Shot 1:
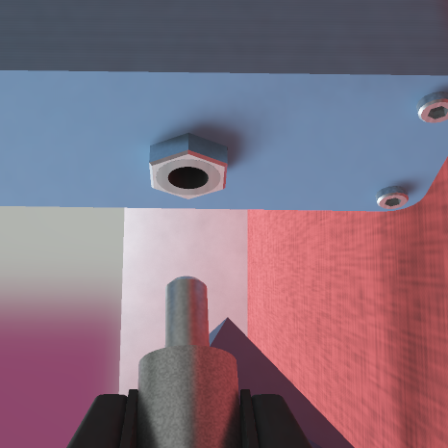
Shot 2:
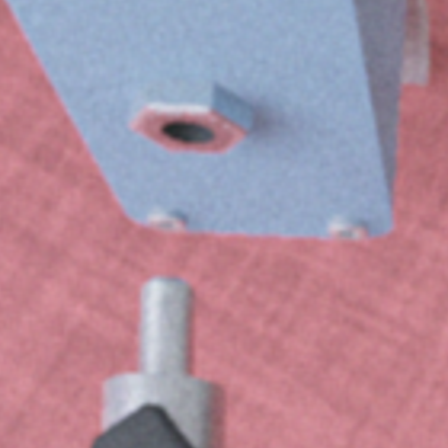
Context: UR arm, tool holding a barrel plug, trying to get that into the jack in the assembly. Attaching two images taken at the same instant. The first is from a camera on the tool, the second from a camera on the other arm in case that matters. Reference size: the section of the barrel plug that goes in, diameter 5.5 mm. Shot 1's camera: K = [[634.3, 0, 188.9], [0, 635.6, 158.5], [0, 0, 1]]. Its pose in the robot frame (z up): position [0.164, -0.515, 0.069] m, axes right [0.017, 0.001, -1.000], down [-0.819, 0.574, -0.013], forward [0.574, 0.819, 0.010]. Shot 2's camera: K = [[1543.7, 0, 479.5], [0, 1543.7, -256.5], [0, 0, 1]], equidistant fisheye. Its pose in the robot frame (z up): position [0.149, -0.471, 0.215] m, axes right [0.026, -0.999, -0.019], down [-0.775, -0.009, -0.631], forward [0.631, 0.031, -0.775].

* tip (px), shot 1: [186, 283]
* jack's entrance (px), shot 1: [188, 177]
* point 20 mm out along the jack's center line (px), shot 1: [185, 307]
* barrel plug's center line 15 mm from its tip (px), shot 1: [188, 398]
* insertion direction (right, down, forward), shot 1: [0.02, -0.82, 0.57]
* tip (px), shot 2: [169, 281]
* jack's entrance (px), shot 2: [188, 132]
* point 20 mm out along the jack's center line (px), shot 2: [165, 313]
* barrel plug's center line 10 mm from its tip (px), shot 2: [166, 378]
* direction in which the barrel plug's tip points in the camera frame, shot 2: [-0.04, -0.80, 0.60]
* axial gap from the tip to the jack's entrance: 17 mm
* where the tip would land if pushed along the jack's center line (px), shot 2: [188, 132]
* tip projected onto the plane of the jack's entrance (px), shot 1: [188, 177]
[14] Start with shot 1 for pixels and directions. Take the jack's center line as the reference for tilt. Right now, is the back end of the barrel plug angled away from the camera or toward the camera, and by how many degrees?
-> Toward the camera, 4 degrees
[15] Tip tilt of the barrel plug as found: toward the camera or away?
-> As found, the tip is tilted 4° away from the camera.
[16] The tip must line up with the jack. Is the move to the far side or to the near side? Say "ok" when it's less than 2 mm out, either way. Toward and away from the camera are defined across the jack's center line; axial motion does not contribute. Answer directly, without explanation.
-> ok
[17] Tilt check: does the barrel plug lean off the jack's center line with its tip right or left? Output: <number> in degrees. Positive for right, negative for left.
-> -2
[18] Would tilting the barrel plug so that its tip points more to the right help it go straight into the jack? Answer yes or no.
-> yes
